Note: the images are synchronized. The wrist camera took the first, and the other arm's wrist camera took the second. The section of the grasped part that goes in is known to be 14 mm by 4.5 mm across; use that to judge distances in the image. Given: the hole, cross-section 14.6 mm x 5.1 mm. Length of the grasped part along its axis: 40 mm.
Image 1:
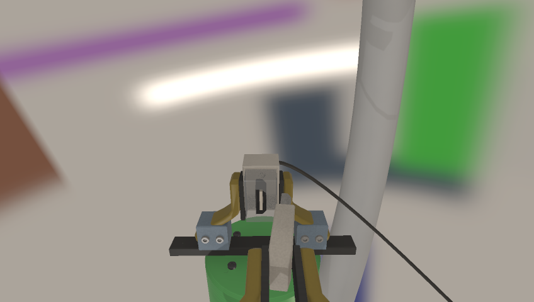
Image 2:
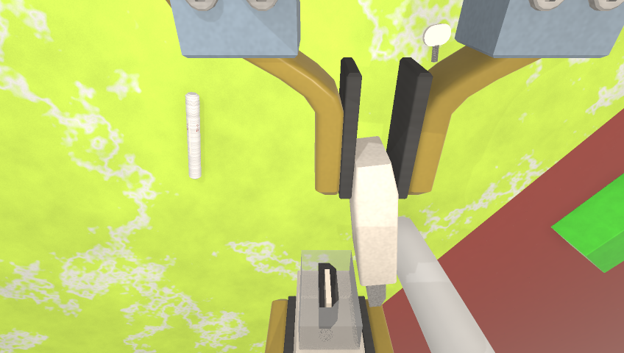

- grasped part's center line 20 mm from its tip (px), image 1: (283, 236)
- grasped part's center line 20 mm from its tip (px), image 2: (371, 226)
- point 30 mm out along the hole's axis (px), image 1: (259, 252)
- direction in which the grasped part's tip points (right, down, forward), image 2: [0.13, 0.84, 0.52]
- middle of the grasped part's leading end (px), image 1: (286, 205)
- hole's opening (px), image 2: (328, 283)
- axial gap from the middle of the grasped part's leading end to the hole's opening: 1.1 mm
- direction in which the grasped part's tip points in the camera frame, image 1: [0.13, -0.45, 0.88]
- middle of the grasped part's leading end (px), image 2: (373, 283)
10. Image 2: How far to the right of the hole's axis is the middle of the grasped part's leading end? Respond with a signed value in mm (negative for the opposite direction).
12.0
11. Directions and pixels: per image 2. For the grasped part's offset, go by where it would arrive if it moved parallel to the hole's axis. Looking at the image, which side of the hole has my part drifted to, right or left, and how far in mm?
Right, 12.0 mm
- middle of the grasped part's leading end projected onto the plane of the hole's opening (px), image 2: (373, 286)
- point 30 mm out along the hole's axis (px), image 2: (331, 191)
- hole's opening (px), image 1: (260, 202)
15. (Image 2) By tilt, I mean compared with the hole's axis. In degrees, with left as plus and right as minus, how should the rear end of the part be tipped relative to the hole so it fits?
-7°
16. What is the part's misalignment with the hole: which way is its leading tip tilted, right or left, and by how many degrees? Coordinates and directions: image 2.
Right, 7 degrees
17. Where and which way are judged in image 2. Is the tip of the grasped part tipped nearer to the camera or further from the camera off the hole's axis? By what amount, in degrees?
2° further
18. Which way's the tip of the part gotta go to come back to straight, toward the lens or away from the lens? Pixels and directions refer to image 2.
Toward
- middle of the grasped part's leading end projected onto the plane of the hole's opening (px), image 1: (286, 203)
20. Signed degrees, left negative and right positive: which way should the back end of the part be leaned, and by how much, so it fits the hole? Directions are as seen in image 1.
+8°
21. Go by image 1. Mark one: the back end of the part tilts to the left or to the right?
left
